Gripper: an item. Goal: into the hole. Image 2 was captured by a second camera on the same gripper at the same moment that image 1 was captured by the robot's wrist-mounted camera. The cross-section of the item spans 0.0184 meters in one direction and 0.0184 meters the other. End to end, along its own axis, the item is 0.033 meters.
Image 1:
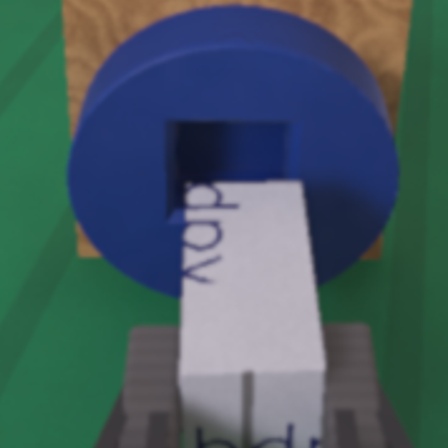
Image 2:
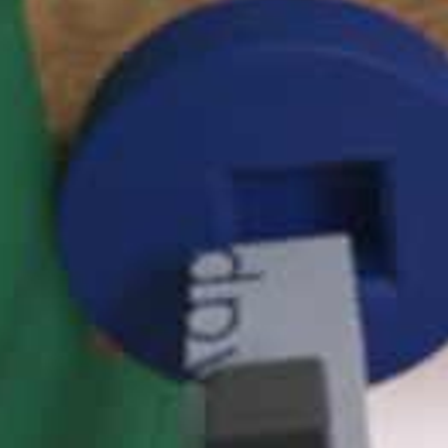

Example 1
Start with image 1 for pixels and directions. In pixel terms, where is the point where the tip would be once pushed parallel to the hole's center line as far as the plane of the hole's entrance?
(243, 190)

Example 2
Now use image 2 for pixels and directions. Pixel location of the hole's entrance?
(306, 235)

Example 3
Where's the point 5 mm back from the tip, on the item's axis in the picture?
(281, 332)

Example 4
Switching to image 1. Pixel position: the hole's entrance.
(231, 173)

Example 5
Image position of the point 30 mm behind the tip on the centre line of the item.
(251, 397)

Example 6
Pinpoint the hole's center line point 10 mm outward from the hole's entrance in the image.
(231, 217)

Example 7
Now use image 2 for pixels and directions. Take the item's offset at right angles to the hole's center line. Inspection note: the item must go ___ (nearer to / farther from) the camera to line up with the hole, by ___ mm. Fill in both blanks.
Nearer to, 2 mm

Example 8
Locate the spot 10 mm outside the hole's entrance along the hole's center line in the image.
(309, 295)

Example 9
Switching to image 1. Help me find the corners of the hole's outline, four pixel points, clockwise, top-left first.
(174, 126), (291, 128), (286, 218), (174, 217)

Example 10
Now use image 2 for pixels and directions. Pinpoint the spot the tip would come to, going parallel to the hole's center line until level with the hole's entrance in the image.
(279, 251)

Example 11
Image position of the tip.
(280, 299)

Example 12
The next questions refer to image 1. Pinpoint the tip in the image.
(243, 226)

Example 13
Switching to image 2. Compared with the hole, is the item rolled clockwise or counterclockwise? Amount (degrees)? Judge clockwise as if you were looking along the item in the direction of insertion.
counterclockwise, 1°

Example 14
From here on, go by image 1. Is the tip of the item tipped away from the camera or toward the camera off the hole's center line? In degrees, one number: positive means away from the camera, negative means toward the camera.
0

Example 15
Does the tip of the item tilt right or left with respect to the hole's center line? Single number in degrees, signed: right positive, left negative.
-1

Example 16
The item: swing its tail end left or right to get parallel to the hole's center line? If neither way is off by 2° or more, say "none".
none
